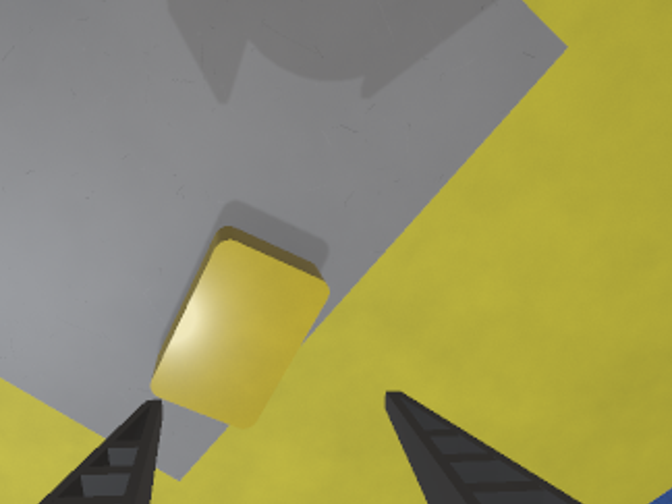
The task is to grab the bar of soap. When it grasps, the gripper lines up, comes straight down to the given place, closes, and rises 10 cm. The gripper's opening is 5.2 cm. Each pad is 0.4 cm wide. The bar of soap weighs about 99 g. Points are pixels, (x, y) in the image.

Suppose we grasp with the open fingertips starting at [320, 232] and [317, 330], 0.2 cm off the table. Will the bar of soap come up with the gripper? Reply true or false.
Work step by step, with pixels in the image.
Way in: clear.
The fingers overlap it by 2.4 cm from their tips.
They meet a corner or a slope.
That's too steep for friction to hold.
Answer: false
